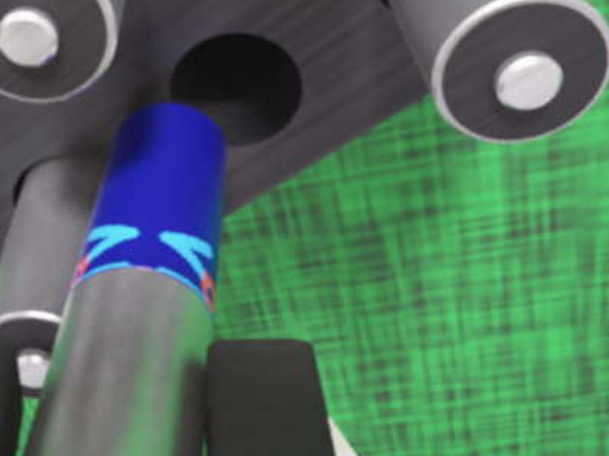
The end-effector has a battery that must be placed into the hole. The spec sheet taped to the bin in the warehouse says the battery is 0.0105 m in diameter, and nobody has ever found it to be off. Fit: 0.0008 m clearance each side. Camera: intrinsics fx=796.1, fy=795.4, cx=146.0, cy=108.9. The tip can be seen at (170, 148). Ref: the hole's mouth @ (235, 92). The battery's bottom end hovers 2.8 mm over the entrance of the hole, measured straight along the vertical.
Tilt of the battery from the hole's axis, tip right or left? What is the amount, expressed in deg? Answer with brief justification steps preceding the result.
Tip at (170, 148)
30 mm back along its center line: (117, 434)
If it were straight, that would be at (149, 433)
The difference has a component of 32.3 px left
At about 16.41 px/mm, that's 32.3 / 16.41 = 2.0 mm
Its tail end leans asin(2.0 / 30) = 4° that way, so its tip points right
=> right, 4°
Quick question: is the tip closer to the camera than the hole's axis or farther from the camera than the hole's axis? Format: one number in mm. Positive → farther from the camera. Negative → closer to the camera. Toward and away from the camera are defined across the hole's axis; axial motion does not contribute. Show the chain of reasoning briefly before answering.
Tip at (170, 148), hole at (235, 92)
Gap along the axis ≈ 2.8 mm
Pushed straight in, it lands at (171, 131)
Its miss has a component of 40.5 px farther from the camera
Scale that way ≈ 9.01 px/mm
Offset = 40.5 / 9.01 = 4.5 mm
=> 4.5
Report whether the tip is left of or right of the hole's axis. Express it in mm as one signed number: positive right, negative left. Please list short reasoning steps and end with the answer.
Tip at (170, 148), hole at (235, 92)
Gap along the axis ≈ 2.8 mm
Pushed straight in, it lands at (171, 131)
Its miss has a component of 63.5 px left
Scale that way ≈ 10.72 px/mm
Offset = 63.5 / 10.72 = 5.9 mm
=> -5.9
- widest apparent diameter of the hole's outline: 133 px
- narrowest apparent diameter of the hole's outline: 113 px
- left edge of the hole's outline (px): (169, 91)
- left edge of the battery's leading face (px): (116, 146)
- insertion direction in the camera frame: [0.07, -0.53, 0.84]
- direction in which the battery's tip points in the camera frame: [0.13, -0.54, 0.83]
